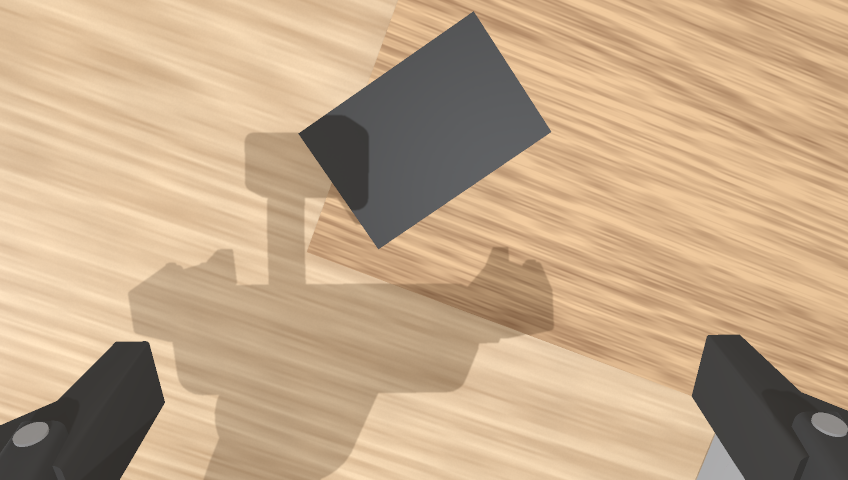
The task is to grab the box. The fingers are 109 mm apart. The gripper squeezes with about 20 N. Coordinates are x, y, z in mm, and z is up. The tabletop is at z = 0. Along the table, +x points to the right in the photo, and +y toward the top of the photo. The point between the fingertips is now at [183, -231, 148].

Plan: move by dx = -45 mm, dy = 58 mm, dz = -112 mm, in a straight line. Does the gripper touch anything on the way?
Yes.
